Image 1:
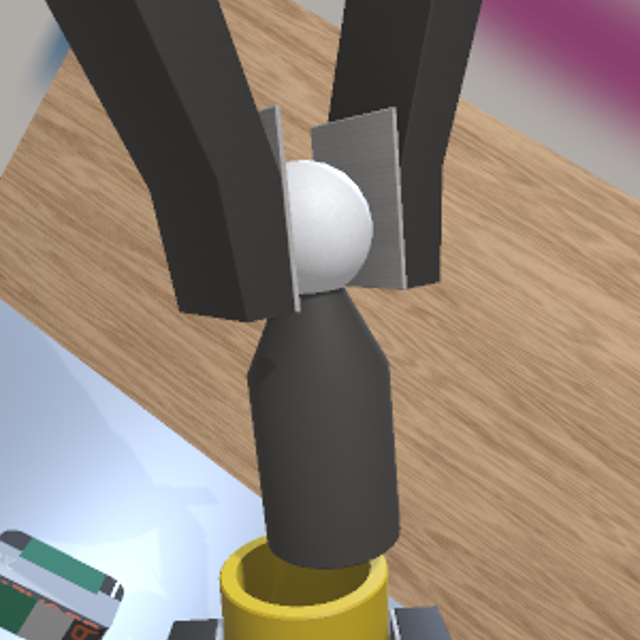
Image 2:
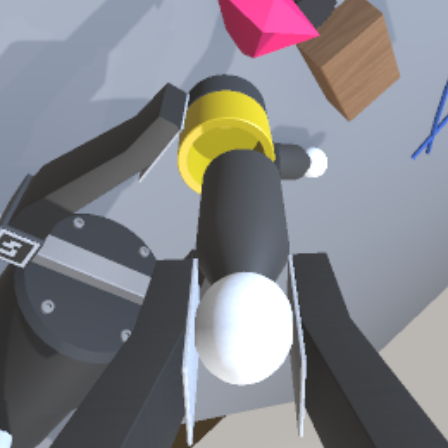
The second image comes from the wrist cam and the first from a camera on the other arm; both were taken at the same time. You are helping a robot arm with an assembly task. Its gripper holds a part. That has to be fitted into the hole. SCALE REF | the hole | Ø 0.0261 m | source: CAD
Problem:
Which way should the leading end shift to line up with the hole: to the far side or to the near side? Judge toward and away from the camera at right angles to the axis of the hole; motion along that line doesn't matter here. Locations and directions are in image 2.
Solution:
Near side

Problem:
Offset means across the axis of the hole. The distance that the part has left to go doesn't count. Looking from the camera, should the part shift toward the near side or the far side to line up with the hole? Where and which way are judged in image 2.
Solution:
Near side

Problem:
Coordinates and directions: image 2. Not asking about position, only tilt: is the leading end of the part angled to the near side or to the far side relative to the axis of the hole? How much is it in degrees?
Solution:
2° to the far side

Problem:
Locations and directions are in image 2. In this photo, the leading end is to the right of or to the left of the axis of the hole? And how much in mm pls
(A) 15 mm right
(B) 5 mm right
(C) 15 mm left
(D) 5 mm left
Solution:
B

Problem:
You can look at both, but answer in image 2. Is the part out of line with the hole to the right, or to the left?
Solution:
right

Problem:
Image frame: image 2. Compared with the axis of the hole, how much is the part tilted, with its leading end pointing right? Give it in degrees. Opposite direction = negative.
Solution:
+2

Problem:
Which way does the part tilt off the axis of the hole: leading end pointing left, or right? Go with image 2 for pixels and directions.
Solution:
Right
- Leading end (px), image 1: (334, 534)
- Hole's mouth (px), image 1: (303, 566)
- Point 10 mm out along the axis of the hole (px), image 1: (301, 519)
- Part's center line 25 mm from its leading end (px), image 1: (322, 410)
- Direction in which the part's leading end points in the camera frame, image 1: [0.09, 0.96, 0.25]
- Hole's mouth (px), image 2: (226, 160)
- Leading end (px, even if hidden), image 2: (241, 181)
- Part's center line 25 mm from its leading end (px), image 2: (242, 232)
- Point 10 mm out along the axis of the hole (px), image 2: (227, 178)
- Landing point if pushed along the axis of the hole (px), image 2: (240, 169)
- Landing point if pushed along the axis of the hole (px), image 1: (335, 566)

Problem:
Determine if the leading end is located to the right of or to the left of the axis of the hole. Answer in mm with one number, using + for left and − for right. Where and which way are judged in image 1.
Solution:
-6

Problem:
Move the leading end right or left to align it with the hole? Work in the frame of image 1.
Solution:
Left
